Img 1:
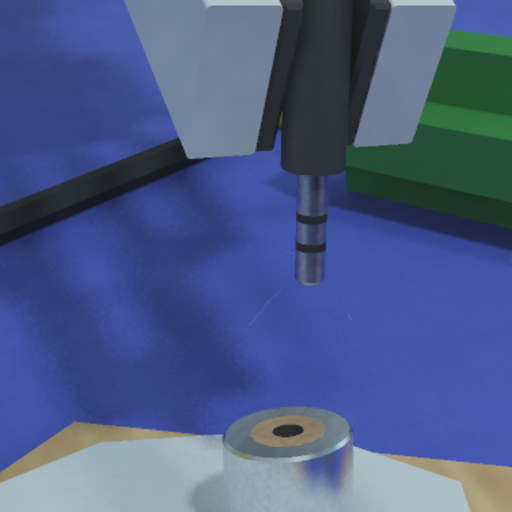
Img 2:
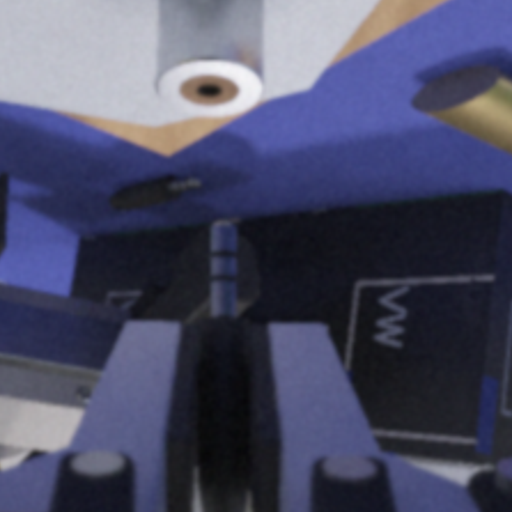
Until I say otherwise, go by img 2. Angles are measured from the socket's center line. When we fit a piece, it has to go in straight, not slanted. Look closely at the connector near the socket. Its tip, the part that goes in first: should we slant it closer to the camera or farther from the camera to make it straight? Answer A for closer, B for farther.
B

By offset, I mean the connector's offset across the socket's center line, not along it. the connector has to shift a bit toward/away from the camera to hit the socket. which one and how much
toward, 3.2 mm

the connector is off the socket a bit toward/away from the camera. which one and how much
away, 3.2 mm

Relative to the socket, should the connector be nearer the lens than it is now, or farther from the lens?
Nearer

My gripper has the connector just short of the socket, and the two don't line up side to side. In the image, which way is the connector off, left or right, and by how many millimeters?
Right, 2.3 mm

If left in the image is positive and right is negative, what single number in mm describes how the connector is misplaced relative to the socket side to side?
-2.3 mm

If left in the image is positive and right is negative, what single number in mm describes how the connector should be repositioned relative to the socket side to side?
+2.3 mm
